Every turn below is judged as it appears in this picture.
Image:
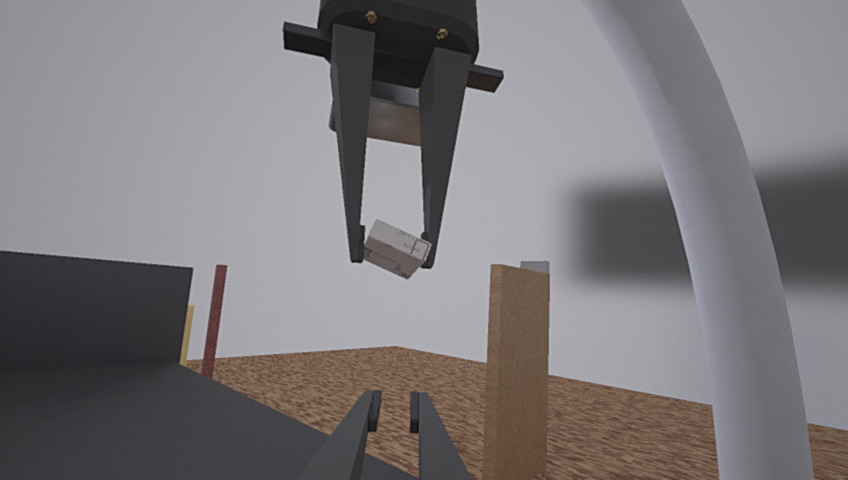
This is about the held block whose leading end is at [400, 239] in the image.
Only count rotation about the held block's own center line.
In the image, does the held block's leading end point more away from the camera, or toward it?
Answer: Toward

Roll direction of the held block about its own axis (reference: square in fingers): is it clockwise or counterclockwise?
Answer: Clockwise
